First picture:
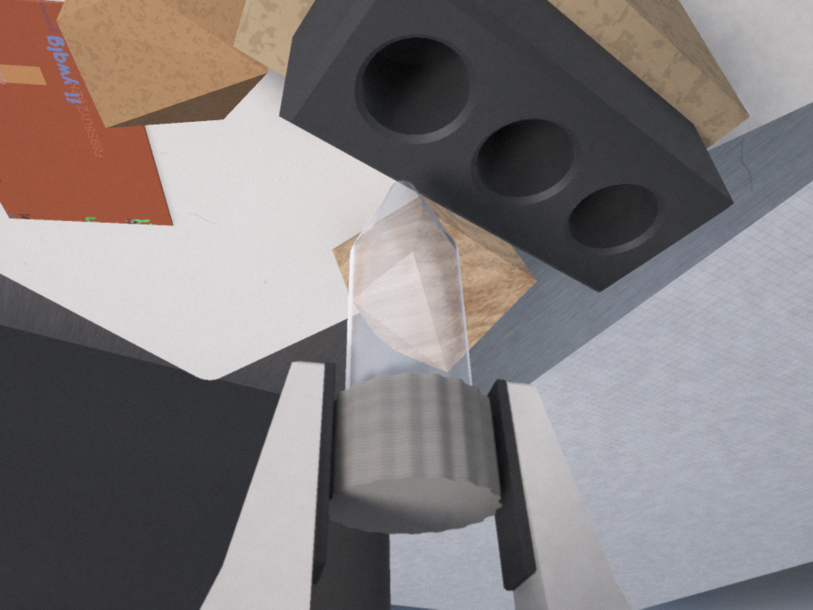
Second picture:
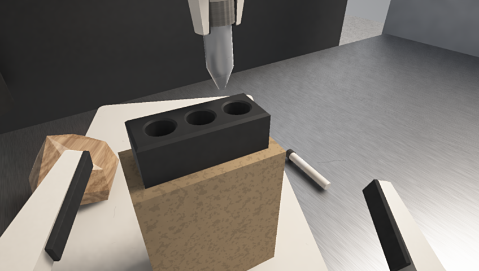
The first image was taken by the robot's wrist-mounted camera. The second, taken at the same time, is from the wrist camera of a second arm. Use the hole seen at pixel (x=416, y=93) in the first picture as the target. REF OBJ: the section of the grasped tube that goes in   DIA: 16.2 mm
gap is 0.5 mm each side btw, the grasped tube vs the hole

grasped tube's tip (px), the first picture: (402, 189)
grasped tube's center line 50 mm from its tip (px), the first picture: (412, 494)
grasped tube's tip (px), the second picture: (221, 88)
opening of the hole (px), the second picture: (236, 107)
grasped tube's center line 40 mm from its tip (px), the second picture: (216, 21)
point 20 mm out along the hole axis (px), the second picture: (236, 77)
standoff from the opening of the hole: 9.3 mm
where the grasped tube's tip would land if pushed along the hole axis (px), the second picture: (222, 101)
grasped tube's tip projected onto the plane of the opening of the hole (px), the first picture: (401, 153)
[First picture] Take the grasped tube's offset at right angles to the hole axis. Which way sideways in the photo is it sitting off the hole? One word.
left
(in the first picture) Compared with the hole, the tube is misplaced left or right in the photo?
Left
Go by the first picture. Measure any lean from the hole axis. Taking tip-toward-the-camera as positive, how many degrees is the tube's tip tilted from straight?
2 degrees
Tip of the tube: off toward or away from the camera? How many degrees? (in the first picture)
Toward, 2°
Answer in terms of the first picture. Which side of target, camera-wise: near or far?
Far.
